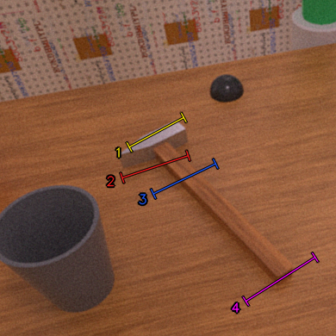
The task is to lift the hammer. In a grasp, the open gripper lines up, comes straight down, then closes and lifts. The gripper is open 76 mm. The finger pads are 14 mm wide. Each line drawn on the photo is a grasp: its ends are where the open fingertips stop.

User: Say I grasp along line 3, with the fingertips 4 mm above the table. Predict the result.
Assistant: It's held firmly, and lifts cleanly.
